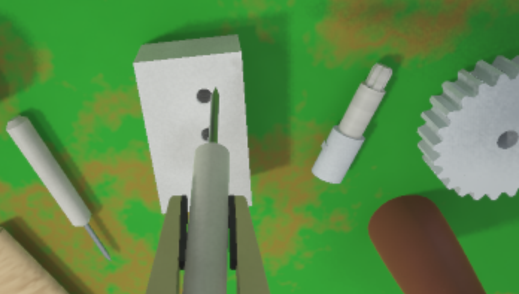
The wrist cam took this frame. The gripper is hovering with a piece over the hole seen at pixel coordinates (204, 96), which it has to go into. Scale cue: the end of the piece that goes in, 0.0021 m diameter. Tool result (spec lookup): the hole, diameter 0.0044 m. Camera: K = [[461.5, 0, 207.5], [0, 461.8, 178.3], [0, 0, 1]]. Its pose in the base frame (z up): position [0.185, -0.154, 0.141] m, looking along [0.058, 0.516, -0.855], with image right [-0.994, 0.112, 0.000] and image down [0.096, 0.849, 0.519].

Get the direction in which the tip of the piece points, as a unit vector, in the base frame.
[-0.09, -0.34, -0.94]
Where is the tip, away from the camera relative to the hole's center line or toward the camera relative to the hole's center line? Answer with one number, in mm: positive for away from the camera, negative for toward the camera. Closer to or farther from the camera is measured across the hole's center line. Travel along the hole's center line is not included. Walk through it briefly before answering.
Tip at (215, 87), hole at (204, 96)
Gap along the axis ≈ 15.3 mm
Pushed straight in, it lands at (215, 67)
Its miss has a component of 28.8 px toward the camera
Scale that way ≈ 3.5 px/mm
Offset = 28.8 / 3.5 = 8.2 mm
=> -8.2
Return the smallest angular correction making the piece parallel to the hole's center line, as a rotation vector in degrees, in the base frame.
[20, -5, 0]
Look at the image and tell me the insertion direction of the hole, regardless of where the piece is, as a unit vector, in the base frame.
[0.00, 0.00, -1.00]
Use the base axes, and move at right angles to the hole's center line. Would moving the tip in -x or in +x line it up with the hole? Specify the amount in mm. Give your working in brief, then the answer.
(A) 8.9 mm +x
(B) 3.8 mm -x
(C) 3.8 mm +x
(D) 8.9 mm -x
Move right ≈ -3.0 mm, along [-0.99, 0.10, 0.00]
Move away from the camera ≈ 8.3 mm, along [0.10, 0.99, 0.00]
x: -3.0 × -0.99 + 8.3 × 0.1 = 3.8 mm
=> C
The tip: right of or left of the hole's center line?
right
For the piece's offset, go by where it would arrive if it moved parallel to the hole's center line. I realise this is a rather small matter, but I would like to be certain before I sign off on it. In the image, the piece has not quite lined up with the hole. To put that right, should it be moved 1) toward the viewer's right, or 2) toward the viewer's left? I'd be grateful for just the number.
2
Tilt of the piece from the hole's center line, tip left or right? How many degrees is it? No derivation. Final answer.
right, 3 degrees
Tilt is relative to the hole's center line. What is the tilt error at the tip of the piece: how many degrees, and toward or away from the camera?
20° toward the camera
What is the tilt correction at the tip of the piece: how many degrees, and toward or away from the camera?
20° away from the camera
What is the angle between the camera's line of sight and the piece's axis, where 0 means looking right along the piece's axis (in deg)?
40 degrees
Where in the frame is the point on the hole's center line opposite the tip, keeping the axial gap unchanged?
(203, 118)
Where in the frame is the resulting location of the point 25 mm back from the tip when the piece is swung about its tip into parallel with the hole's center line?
(217, 131)
